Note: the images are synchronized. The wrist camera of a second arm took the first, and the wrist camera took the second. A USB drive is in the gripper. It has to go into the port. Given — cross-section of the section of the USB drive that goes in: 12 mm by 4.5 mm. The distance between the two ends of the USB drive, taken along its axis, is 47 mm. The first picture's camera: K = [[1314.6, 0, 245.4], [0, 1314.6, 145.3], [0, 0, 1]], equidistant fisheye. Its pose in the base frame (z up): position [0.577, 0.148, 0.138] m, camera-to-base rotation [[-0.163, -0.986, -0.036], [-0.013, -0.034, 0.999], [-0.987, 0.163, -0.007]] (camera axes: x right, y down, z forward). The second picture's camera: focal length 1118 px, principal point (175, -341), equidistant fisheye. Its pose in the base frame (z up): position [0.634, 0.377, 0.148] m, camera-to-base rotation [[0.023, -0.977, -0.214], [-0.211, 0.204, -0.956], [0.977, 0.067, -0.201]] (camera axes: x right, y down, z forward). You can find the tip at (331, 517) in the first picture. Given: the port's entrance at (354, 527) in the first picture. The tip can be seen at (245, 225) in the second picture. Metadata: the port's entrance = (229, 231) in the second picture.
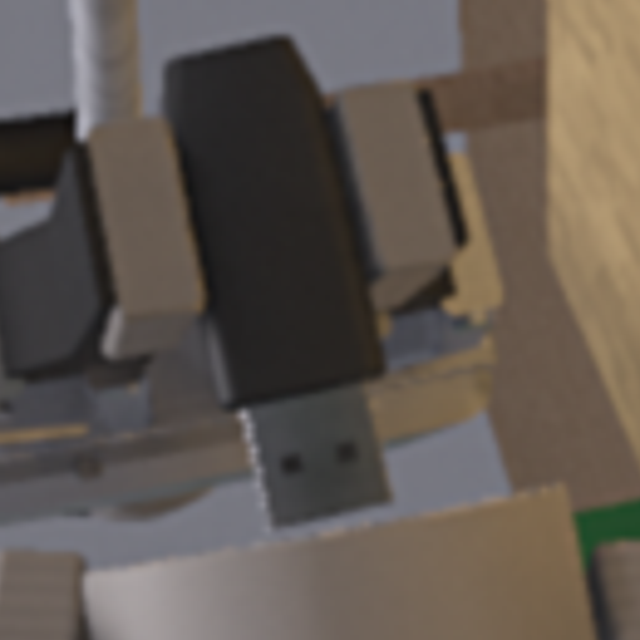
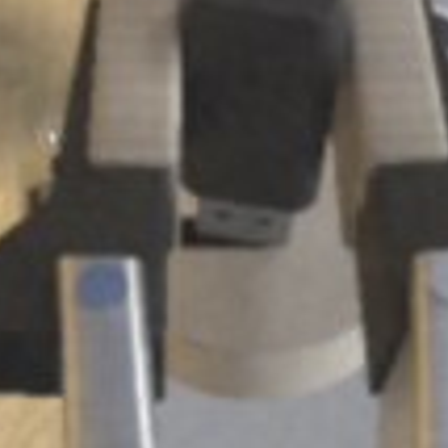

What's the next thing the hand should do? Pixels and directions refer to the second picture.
Tilt the USB drive's rear end 2 degrees to the left, pivoting on its tip. Twist it 12 degrees anticlockwise, as seen from its rear end. Shift the USB drive 2.0 mm to the left. Then guide it straight in.
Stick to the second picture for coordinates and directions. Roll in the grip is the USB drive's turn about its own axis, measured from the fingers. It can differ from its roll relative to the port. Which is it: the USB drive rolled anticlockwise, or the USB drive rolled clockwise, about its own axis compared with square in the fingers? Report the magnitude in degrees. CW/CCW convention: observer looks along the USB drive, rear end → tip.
Clockwise, 12 degrees
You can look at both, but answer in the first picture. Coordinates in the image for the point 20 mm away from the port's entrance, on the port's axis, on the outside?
(315, 324)
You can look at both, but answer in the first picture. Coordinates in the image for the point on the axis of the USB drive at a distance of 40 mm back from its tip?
(243, 122)
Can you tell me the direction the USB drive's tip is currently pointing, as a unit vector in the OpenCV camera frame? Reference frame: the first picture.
[0.21, 0.94, -0.29]
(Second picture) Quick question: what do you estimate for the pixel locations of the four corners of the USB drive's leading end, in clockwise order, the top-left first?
(202, 203), (294, 218), (289, 248), (194, 231)
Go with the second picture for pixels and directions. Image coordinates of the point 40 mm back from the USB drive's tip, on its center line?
(264, 30)
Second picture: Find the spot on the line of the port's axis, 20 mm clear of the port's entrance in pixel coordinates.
(230, 147)
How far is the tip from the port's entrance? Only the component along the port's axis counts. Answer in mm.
1.3 mm
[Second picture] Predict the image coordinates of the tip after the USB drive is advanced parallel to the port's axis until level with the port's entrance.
(244, 230)
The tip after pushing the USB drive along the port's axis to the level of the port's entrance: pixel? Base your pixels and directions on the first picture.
(334, 531)
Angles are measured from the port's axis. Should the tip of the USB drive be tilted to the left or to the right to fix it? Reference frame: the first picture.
The tip should be tilted to the left.
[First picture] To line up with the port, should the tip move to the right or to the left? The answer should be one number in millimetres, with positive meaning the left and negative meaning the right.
-1.9
